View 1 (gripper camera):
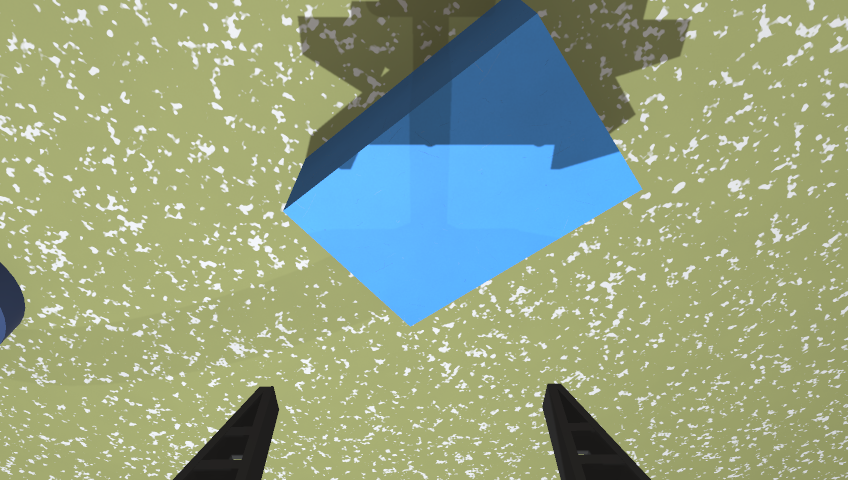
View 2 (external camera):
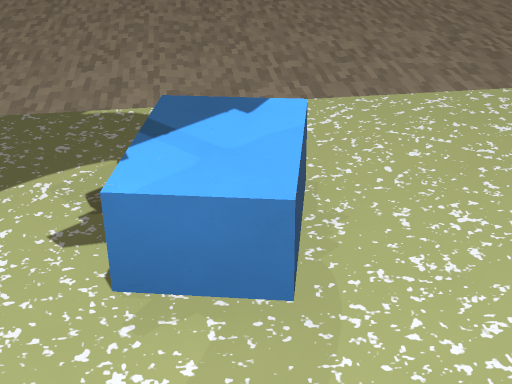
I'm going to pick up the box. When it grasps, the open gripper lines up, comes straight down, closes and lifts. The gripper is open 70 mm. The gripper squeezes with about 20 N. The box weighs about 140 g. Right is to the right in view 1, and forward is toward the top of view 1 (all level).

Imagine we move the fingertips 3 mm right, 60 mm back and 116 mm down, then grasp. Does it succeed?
No
